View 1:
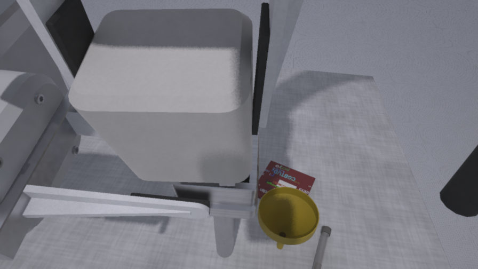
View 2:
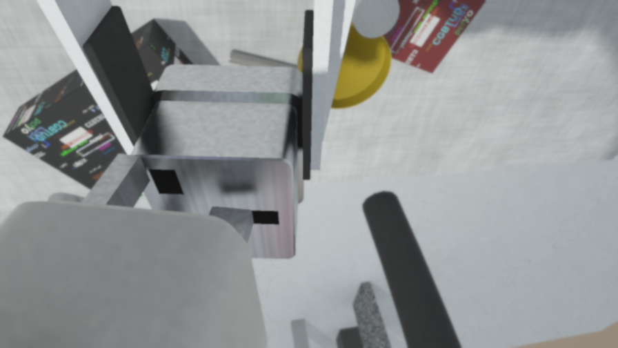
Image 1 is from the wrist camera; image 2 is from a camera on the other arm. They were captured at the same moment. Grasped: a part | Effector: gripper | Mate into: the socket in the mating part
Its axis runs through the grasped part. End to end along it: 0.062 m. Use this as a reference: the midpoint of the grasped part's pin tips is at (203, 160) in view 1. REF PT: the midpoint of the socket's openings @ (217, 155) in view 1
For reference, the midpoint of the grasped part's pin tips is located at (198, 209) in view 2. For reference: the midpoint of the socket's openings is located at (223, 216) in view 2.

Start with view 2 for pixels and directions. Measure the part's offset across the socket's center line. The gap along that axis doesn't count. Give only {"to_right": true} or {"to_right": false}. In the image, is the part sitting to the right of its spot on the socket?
{"to_right": false}
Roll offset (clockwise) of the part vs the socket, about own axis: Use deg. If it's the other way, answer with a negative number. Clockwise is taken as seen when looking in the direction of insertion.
-1
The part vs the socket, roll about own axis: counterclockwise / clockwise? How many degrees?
counterclockwise, 1 degree
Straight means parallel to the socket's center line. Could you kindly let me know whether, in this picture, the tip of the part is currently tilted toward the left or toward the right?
The tip is tilted toward the right.
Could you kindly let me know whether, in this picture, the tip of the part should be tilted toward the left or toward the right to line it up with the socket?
The tip should be tilted toward the left.
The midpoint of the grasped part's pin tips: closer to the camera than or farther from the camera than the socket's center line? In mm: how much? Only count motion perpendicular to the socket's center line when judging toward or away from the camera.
closer, 3.8 mm
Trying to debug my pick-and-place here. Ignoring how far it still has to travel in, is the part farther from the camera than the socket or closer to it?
Closer
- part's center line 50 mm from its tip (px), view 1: (176, 82)
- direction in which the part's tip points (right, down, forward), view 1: [0.05, 0.51, 0.86]
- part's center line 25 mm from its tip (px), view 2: (143, 330)
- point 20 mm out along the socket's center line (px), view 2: (204, 306)
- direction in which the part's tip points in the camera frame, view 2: [0.12, -0.69, 0.72]
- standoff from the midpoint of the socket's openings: 2.2 mm
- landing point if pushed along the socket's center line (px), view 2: (200, 200)
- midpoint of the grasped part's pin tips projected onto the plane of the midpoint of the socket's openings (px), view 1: (204, 162)
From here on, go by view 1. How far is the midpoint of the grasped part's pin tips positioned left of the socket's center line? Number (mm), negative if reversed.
6.1
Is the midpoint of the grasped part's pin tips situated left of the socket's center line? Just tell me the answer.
yes
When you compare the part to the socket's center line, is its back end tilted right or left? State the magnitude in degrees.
left, 5 degrees
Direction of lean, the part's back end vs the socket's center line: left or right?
left
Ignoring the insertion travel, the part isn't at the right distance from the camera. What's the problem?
It's too close to the camera.
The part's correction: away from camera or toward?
Away from the camera.
